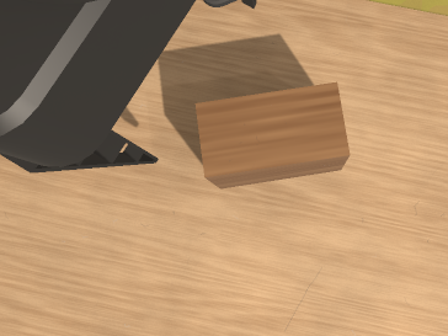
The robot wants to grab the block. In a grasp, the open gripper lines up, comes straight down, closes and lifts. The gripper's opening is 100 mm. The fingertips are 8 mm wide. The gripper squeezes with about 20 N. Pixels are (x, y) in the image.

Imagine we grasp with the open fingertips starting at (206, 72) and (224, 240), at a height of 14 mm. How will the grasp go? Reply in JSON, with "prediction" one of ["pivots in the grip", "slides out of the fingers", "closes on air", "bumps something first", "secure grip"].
{"prediction": "secure grip"}
